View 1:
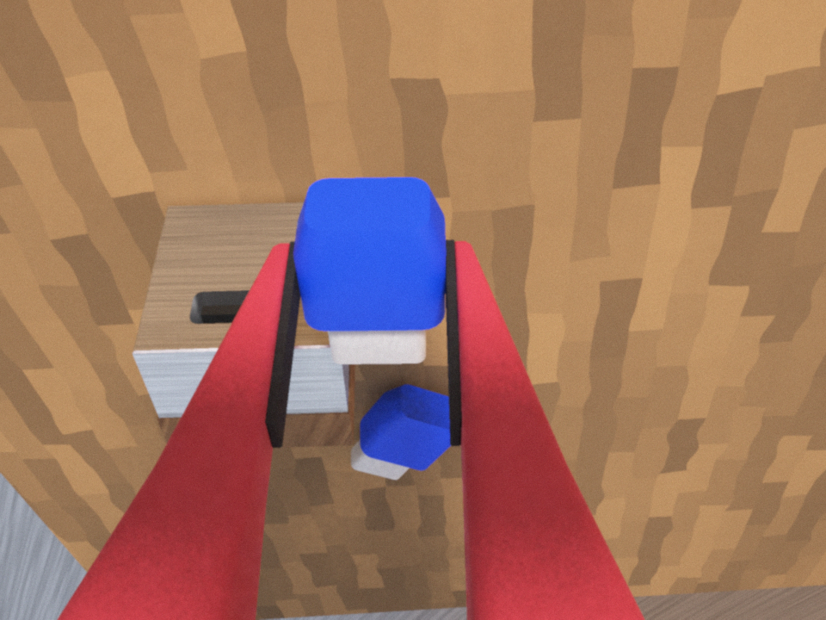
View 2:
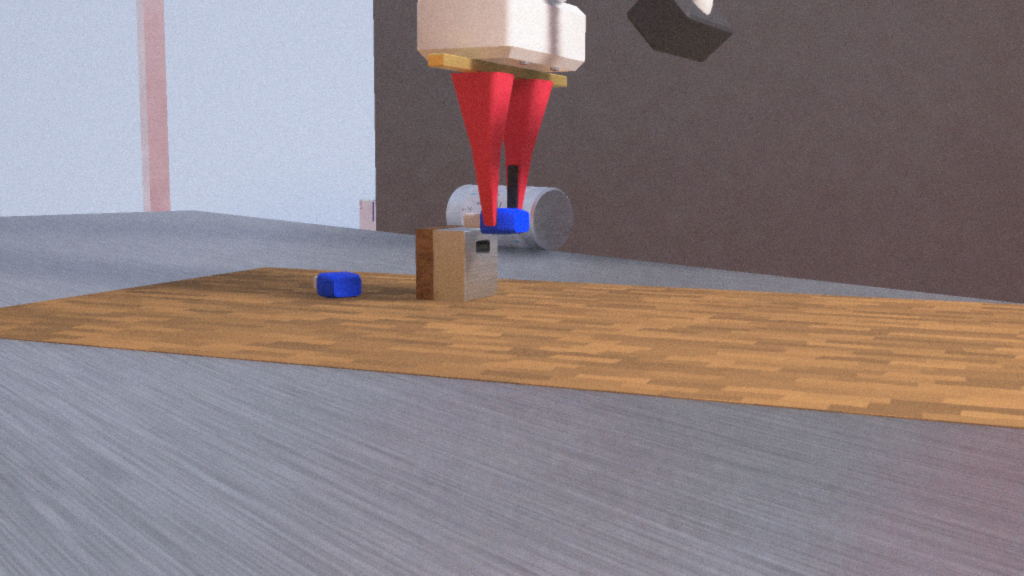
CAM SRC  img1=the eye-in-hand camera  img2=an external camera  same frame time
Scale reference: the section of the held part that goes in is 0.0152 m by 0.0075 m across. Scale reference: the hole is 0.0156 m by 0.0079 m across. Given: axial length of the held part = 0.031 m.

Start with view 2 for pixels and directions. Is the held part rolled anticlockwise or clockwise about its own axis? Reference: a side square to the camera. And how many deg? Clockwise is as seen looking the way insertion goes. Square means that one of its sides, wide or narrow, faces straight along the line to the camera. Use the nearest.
anticlockwise, 2°
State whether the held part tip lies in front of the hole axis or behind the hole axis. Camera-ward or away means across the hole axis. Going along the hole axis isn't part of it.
in front
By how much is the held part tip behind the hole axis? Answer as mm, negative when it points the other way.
-28.0
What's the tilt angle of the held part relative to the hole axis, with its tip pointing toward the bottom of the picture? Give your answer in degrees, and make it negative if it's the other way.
0
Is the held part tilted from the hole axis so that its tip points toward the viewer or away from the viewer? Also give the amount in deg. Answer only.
0°
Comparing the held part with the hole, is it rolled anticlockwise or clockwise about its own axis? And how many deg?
clockwise, 2°
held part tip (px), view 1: (379, 346)
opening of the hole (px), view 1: (234, 306)
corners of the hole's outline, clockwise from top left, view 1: (194, 291), (278, 289), (275, 321), (188, 324)
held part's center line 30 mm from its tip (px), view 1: (368, 207)
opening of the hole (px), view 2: (482, 247)
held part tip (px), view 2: (470, 220)
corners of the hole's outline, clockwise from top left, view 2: (475, 241), (489, 239), (489, 253), (475, 255)
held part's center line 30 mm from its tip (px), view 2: (520, 221)
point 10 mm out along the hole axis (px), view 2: (498, 247)
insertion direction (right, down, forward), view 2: [-0.88, -0.05, 0.47]
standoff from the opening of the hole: 7.8 mm
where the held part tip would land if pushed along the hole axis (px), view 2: (457, 219)
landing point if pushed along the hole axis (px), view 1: (381, 375)
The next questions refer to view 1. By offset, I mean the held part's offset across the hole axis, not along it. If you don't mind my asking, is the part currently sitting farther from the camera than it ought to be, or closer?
closer
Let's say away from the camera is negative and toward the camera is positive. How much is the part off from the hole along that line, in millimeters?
+21.2 mm
